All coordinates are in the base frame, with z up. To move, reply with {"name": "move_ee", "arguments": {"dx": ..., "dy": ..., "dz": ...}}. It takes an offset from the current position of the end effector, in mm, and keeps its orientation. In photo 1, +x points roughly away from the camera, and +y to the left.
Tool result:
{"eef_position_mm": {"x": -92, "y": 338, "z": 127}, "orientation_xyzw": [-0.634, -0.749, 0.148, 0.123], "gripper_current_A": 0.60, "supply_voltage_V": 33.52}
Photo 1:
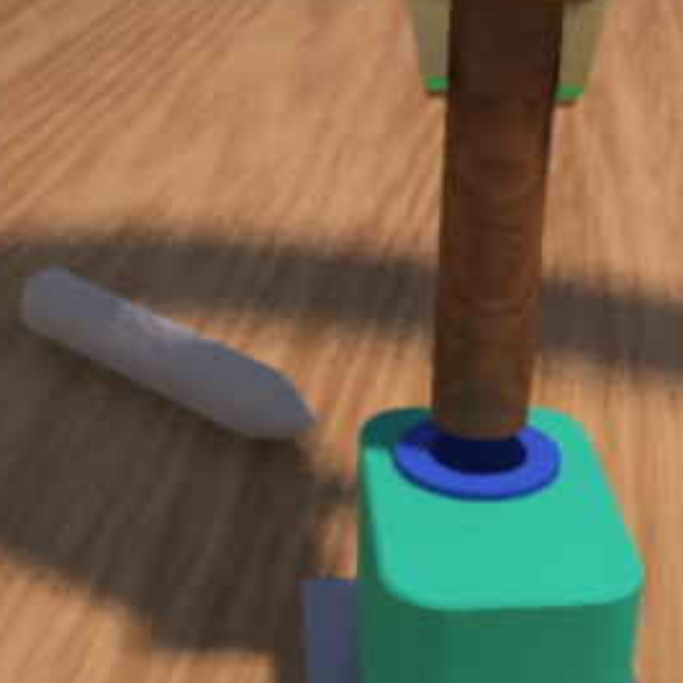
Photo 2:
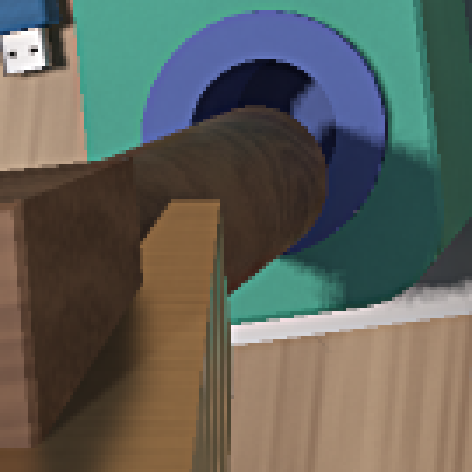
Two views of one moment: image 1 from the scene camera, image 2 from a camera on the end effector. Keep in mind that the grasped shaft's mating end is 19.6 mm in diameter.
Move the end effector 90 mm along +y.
{"name": "move_ee", "arguments": {"dx": 0, "dy": 90, "dz": 0}}
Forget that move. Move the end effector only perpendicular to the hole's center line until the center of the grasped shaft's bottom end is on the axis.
{"name": "move_ee", "arguments": {"dx": -6, "dy": -1, "dz": 0}}
